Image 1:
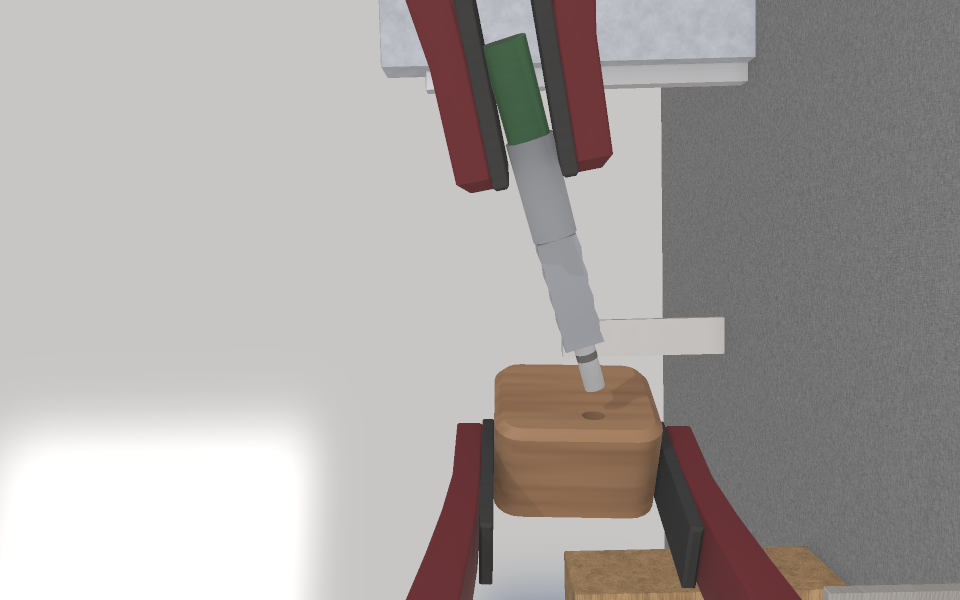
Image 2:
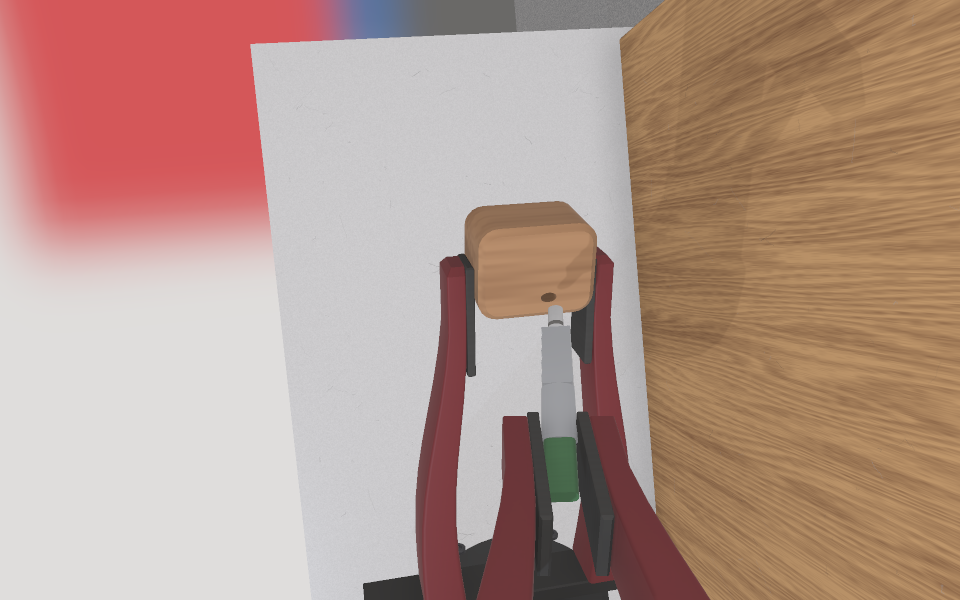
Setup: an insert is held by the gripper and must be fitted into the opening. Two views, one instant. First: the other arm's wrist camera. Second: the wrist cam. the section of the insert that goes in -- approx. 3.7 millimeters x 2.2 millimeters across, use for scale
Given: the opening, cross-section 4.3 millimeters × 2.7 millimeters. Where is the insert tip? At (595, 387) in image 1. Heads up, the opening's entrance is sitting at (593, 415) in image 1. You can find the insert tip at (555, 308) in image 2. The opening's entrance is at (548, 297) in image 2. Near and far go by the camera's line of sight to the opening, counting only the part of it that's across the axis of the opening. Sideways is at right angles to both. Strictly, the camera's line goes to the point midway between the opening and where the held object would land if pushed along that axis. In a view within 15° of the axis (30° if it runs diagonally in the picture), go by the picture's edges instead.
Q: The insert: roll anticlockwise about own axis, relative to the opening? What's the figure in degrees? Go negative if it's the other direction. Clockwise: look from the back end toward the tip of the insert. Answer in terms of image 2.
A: 7
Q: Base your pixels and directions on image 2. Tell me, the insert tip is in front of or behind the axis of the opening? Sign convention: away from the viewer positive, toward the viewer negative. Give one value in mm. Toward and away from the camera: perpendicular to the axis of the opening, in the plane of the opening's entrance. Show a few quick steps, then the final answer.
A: Image 2: tip at (555, 308), opening at (548, 297)
Image 1: tip at (595, 387), opening at (593, 415)
Let g be the gap along the axis, d the offset away from image 2's camera, and s the offset to the right in image 2
s ≈ -0.2 mm
In image 2 it looks 3.3 mm out along the axis: 0.52 g + 0.86 d = 3.3
In image 1 it looks 5.0 mm out along the axis: 0.82 g - 0.43 d + 0.39 s = 5.0
Solving: g = 6.2 mm, d = 0.1 mm
So: 0.1
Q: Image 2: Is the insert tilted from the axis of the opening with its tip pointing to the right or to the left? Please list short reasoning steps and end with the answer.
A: Tip at (555, 308)
50 mm back along its center line: (559, 444)
If it were straight, that would be at (633, 422)
The difference has a component of 73.5 px to the left
At about 5.14 px/mm, that's 73.5 / 5.14 = 14.3 mm
Its back end leans asin(14.3 / 50) = 17° that way, so its tip points to the right
So: Right
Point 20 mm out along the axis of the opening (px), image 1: (601, 321)
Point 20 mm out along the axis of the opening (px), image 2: (573, 333)
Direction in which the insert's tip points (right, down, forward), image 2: [0.07, -0.52, 0.85]
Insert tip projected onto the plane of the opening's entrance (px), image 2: (548, 298)
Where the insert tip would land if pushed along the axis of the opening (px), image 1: (592, 416)
